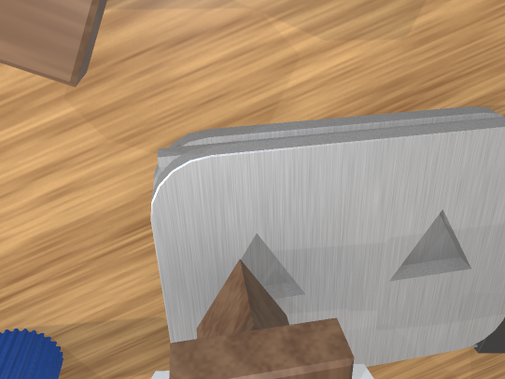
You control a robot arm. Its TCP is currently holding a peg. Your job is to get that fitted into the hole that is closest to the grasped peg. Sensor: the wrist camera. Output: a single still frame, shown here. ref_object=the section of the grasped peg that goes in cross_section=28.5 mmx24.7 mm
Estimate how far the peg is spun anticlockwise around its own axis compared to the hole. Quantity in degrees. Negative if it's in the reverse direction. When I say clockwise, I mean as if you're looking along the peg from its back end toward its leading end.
-1.0

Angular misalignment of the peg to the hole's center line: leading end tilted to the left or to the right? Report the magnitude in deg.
left, 0.1°

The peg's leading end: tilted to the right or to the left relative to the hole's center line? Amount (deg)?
left, 0.1°

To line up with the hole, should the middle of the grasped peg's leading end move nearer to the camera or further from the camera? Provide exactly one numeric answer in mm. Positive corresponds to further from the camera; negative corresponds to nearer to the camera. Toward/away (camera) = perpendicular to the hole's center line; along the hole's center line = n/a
-4.8

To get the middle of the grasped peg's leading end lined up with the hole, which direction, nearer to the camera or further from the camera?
nearer

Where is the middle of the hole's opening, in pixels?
x=258, y=279

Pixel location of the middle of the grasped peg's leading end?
x=241, y=301

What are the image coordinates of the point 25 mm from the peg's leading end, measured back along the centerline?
x=254, y=372

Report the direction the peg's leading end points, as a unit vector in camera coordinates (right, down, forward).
[-0.19, -0.41, 0.89]

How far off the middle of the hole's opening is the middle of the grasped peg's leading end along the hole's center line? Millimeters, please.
2.4 mm

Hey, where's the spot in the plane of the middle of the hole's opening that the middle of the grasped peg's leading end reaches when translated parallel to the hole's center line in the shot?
x=240, y=296
